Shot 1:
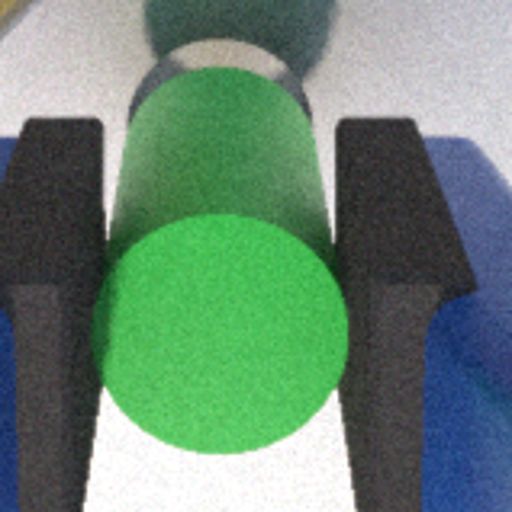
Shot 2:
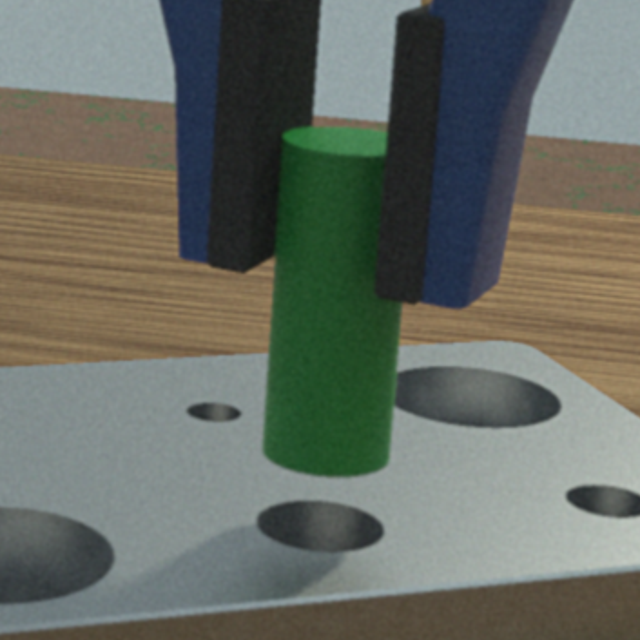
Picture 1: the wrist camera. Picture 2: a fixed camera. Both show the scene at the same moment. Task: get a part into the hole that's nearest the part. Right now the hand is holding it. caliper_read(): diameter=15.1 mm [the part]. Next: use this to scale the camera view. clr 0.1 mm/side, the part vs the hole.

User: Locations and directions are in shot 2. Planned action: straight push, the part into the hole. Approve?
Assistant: Yes. It's lined up and straight, so push it straight in.

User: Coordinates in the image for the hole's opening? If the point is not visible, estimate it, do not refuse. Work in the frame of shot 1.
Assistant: (219, 129)

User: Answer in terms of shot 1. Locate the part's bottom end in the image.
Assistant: (220, 160)

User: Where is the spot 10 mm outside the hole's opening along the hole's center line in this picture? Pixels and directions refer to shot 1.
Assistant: (219, 163)

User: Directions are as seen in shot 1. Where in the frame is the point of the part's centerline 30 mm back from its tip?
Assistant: (220, 291)

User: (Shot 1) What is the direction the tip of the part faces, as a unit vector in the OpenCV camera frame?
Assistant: [0.00, -0.20, 0.98]

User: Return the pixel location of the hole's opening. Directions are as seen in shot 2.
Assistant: (320, 525)

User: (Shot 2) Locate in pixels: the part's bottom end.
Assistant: (325, 453)

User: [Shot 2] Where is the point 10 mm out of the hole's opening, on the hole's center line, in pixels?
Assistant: (326, 446)

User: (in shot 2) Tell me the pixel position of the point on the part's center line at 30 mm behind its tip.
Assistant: (344, 207)

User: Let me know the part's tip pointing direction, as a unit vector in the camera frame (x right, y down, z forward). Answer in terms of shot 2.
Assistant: [-0.06, 0.97, 0.23]

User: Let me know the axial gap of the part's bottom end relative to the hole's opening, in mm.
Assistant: 9.2 mm

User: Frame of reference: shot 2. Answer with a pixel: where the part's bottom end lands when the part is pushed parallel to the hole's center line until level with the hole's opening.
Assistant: (320, 525)

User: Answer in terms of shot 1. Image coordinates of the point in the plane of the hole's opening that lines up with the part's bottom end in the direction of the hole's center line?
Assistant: (220, 129)
